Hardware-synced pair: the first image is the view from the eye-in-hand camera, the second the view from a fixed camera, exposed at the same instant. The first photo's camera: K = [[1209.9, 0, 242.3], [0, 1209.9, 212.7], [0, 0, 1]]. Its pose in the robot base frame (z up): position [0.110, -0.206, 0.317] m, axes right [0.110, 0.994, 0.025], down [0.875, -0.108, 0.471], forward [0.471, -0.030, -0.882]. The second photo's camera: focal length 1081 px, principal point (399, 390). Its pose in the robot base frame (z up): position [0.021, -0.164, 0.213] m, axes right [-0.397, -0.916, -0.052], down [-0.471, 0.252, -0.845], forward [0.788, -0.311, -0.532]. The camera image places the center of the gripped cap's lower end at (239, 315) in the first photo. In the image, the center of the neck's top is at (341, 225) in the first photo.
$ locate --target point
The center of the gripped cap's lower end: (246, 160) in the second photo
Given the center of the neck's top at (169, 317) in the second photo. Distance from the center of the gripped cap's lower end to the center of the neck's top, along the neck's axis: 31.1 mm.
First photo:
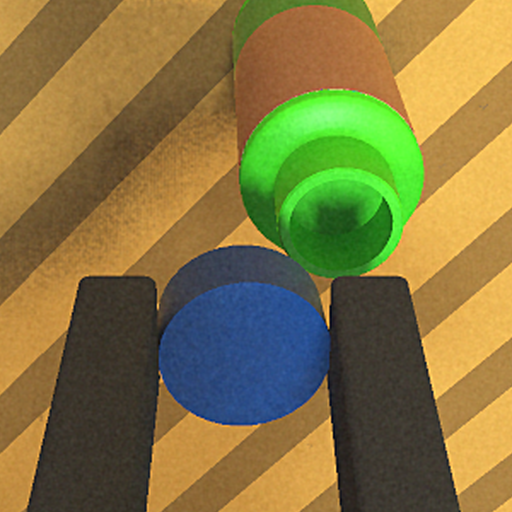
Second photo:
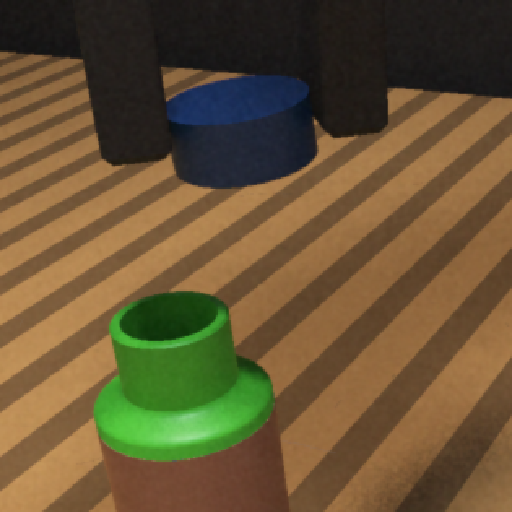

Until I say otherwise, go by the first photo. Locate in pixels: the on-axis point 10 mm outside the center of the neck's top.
(346, 251)
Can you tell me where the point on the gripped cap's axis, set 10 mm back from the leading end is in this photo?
(244, 347)
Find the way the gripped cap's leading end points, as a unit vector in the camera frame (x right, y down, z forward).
[-0.08, -0.47, 0.88]
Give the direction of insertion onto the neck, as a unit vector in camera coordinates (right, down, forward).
[-0.02, -0.47, 0.88]
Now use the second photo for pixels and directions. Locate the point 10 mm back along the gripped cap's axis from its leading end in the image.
(237, 111)
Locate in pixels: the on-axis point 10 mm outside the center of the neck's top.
(160, 274)
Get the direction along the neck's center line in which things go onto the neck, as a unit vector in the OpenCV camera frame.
[0.05, 0.85, 0.53]
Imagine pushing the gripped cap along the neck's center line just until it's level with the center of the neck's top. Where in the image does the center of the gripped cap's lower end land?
(265, 298)
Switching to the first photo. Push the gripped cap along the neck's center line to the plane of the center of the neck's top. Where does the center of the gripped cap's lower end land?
(236, 229)
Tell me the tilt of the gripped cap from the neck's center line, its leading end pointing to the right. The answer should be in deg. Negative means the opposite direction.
-3
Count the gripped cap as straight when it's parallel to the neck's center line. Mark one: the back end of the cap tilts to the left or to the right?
right
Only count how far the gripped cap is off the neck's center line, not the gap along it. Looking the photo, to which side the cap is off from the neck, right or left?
Left
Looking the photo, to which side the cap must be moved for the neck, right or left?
Right
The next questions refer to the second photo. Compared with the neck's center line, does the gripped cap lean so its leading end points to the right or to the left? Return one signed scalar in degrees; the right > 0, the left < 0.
3
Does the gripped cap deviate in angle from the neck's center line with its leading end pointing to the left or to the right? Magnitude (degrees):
right, 3°
